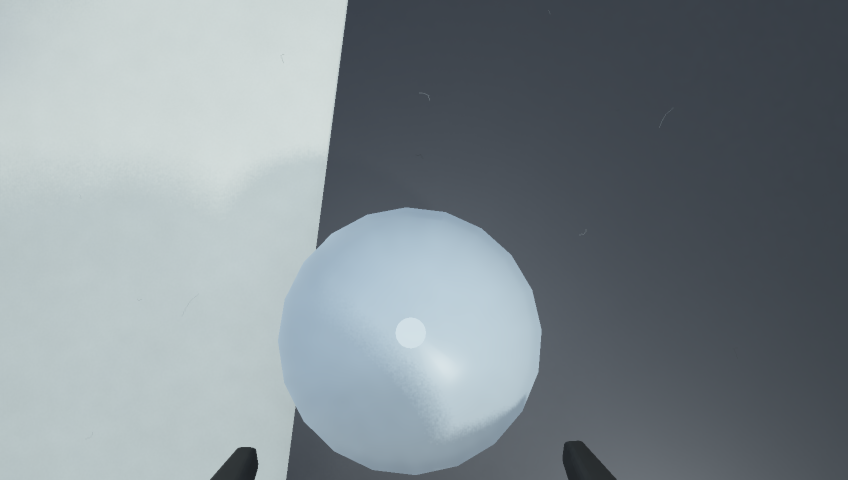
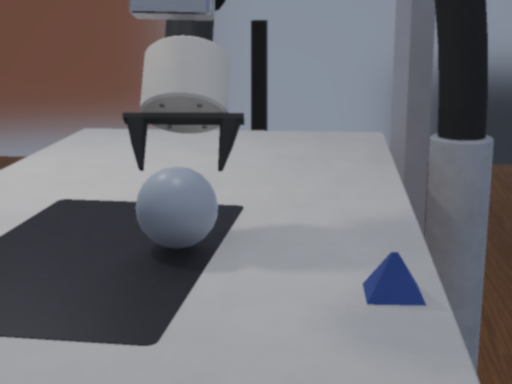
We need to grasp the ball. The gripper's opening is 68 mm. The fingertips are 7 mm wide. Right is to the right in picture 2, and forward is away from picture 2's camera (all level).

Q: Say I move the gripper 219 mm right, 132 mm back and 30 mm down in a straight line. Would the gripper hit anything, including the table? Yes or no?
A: Yes
